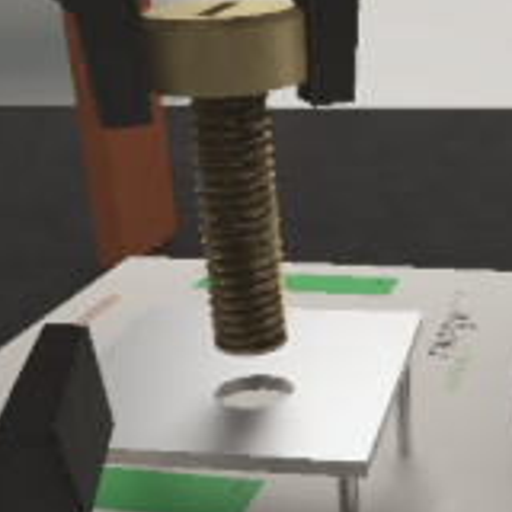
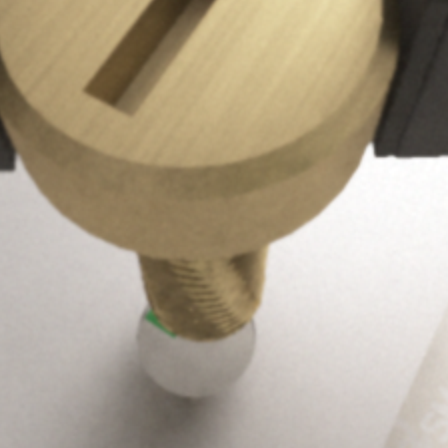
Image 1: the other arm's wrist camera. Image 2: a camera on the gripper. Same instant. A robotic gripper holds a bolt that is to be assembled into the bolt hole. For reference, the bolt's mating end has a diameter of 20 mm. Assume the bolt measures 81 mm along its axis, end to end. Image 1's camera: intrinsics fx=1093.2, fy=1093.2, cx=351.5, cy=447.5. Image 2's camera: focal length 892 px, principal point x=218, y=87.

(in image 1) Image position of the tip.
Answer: x=251, y=342
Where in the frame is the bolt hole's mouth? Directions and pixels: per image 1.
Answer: x=254, y=390
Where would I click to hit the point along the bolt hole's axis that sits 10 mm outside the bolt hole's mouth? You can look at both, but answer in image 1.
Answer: x=251, y=355
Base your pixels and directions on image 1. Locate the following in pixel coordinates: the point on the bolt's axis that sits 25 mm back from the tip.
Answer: x=242, y=249
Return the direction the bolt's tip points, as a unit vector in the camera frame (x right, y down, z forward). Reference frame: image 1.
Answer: [0.05, 0.88, 0.48]
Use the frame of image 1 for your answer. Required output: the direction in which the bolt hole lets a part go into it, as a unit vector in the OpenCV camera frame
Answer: [0.04, 0.89, 0.46]
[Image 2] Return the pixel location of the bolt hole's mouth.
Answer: x=196, y=335
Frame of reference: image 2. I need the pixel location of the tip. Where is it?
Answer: x=204, y=285
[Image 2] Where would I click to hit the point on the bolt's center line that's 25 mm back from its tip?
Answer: x=201, y=230
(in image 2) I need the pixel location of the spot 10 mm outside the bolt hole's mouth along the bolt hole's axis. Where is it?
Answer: x=195, y=317
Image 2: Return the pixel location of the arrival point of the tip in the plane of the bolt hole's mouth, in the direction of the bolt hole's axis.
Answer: x=204, y=307
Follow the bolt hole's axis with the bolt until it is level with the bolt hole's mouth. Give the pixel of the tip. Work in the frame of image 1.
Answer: x=254, y=382
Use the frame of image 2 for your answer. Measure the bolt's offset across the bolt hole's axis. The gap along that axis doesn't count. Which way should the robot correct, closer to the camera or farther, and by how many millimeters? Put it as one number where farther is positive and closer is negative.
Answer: -5.0 mm
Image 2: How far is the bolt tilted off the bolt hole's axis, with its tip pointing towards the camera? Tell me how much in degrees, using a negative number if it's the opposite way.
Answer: -1
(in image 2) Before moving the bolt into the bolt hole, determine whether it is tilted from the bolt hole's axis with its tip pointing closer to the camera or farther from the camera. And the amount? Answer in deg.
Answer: 1° farther
